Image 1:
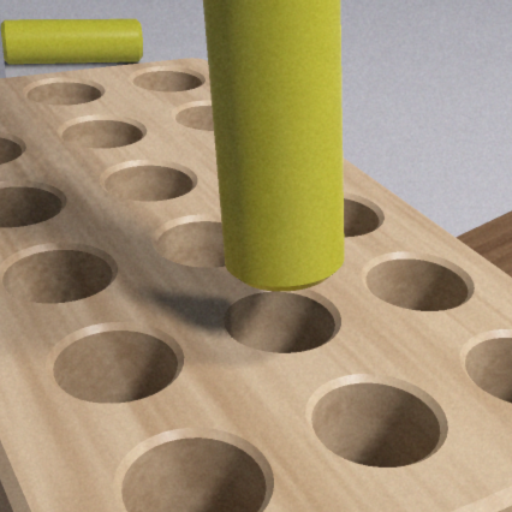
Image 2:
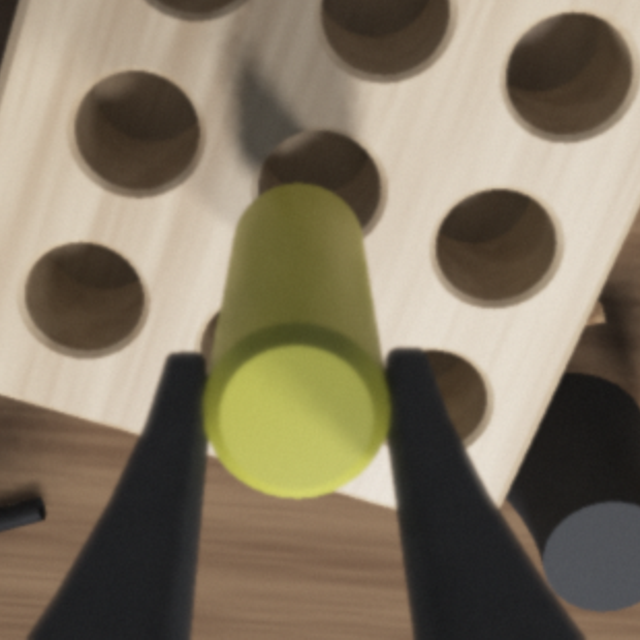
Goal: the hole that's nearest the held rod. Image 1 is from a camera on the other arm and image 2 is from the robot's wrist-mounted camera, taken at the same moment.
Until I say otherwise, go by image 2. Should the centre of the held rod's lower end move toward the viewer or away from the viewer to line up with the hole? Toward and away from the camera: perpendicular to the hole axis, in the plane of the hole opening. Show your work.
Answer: Image 2: tip at (298, 243), hole at (319, 191)
Image 1: tip at (285, 268), hole at (279, 316)
Let g be the gap along the axis, d the offset away from image 2's camera, and s the offset to the right in image 2
s ≈ -4.1 mm
In image 2 it looks 8.3 mm out along the axis: 0.37 g + 0.93 d + 0.02 s = 8.3
In image 1 it looks 8.6 mm out along the axis: 0.83 g - 0.33 d + 0.45 s = 8.6
Solving: g = 14.0 mm, d = 3.5 mm
Answer: Toward
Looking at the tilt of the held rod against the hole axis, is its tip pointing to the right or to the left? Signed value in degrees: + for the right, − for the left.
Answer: 1
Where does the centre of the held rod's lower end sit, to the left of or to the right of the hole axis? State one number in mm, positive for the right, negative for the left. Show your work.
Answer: Tip at (298, 243), hole at (319, 191)
Gap along the axis ≈ 14.0 mm
Pushed straight in, it lands at (297, 211)
Its miss has a component of 23.5 px to the left
Scale that way ≈ 5.75 px/mm
Offset = 23.5 / 5.75 = 4.1 mm
Answer: -4.1
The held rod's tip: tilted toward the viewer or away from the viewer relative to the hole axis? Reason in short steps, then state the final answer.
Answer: Tip at (298, 243)
50 mm back along its center line: (297, 358)
If it were straight, that would be at (303, 402)
The difference has a component of 43.0 px toward the viewer
At about 6.99 px/mm, that's 43.0 / 6.99 = 6.2 mm
Its back end leans asin(6.2 / 50) = 7° that way, so its tip points away from the viewer
Answer: Away
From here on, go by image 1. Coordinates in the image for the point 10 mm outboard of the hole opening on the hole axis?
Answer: (282, 272)
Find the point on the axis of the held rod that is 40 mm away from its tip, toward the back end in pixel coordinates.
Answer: (274, 44)
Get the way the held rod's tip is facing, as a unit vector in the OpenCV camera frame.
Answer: [0.03, 0.88, 0.47]
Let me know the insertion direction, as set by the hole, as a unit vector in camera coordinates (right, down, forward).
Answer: [-0.07, 0.85, 0.53]
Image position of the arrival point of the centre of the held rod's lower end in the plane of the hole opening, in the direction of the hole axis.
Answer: (280, 332)
